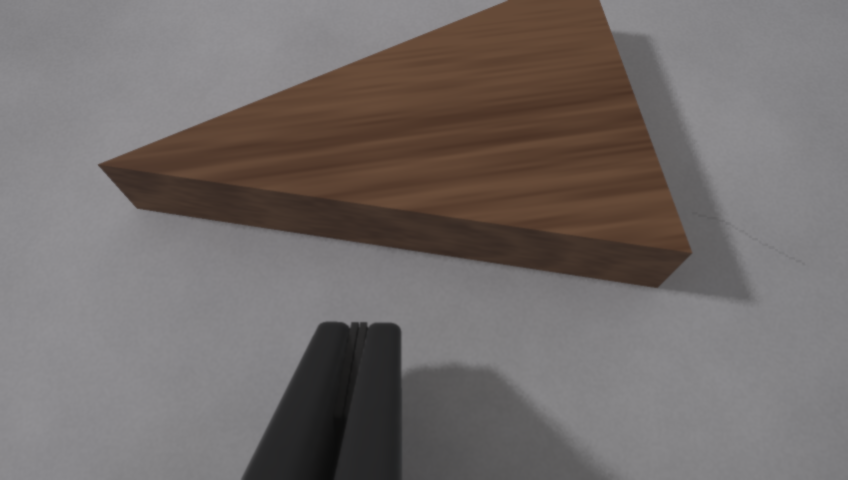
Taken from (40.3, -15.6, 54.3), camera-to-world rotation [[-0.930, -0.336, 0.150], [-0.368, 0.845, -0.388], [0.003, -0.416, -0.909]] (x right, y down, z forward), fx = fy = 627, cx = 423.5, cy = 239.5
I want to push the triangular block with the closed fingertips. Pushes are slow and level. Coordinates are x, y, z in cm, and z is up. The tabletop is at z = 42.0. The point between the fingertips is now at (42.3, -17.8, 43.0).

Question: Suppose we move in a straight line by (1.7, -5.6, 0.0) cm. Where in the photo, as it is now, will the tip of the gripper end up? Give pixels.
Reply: (394, 99)

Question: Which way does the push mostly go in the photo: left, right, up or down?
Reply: up

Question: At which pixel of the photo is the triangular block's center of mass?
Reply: (459, 142)

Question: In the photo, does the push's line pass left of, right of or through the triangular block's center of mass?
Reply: Left of it

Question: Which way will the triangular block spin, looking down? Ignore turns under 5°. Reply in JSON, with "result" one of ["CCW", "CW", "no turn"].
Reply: {"result": "CW"}
